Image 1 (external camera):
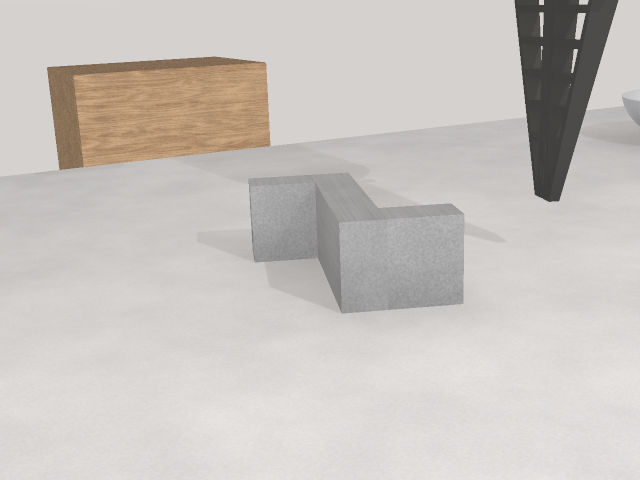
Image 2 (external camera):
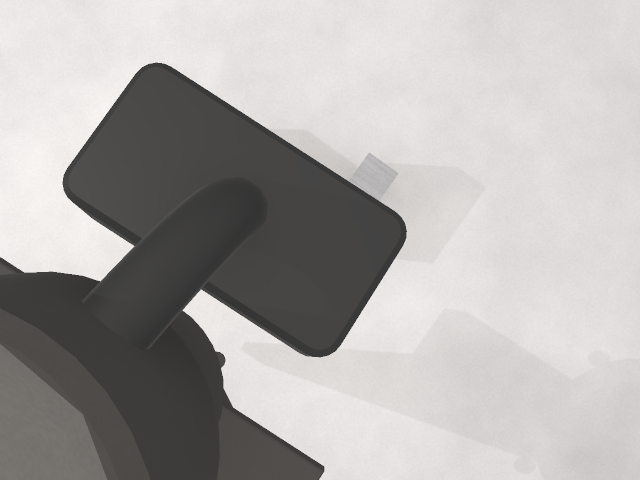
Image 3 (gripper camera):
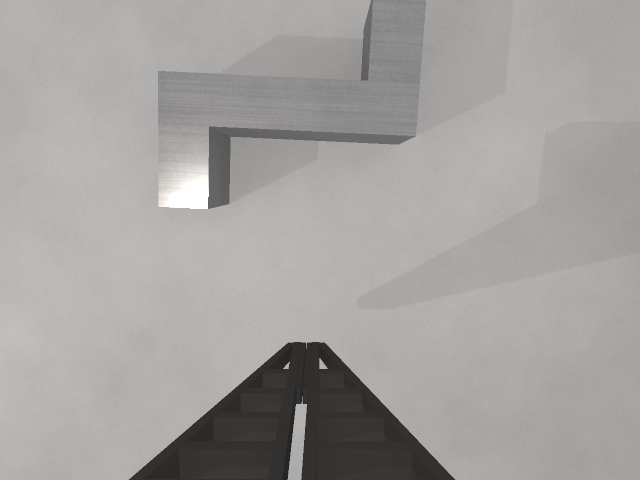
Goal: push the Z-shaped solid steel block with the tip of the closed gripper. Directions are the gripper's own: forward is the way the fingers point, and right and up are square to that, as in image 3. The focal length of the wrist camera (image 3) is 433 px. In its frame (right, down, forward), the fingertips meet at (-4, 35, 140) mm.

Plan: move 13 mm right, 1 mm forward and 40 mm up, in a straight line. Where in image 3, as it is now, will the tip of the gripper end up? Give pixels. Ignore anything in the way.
(346, 225)

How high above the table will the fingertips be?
21 mm

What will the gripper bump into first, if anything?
Nothing
